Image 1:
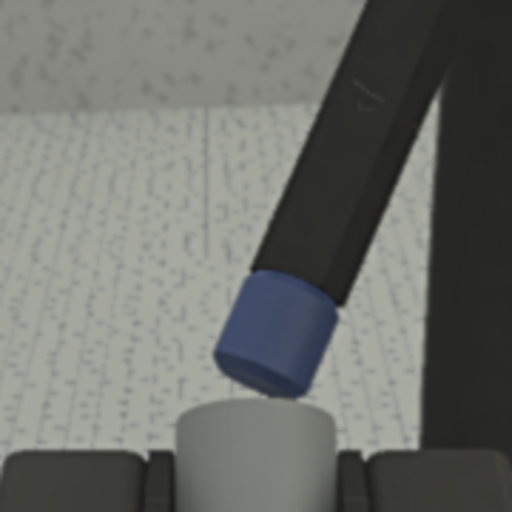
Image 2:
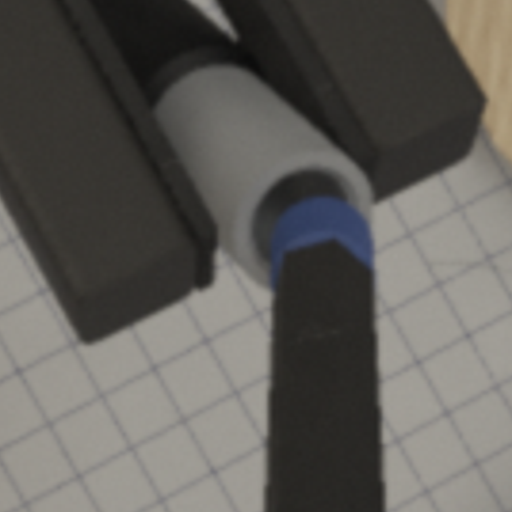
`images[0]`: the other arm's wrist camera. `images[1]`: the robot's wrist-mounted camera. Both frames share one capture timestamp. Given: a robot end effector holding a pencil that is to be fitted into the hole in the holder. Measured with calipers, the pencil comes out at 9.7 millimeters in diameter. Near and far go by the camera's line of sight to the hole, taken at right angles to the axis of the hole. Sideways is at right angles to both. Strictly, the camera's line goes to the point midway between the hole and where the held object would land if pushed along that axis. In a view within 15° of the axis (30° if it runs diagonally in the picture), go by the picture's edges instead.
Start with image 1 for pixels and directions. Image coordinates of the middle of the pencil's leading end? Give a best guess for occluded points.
(255, 384)
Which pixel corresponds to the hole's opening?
(255, 425)
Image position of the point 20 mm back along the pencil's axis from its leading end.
(339, 190)
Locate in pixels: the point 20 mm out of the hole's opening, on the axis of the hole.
(255, 225)
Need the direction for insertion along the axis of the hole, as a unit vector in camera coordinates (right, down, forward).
[0.00, 0.96, -0.27]
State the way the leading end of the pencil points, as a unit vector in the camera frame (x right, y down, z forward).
[-0.39, 0.91, -0.10]
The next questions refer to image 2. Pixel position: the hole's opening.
(304, 224)
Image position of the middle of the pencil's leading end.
(322, 241)
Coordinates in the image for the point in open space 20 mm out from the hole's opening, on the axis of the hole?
(397, 314)
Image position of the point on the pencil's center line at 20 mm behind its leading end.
(323, 336)
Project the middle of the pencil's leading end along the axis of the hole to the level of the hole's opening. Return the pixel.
(305, 224)
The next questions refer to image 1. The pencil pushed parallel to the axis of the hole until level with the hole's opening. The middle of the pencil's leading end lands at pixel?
(255, 425)
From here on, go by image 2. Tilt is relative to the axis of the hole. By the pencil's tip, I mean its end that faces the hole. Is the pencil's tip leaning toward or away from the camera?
It's leaning away from the camera.
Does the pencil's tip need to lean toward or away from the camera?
It needs to lean toward the camera.
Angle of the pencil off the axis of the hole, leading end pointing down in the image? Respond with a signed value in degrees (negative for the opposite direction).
-17.0
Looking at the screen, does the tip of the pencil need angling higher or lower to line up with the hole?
Lower
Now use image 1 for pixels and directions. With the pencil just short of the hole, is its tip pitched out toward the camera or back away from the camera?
Back away from the camera
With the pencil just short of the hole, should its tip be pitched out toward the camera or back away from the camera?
Out toward the camera
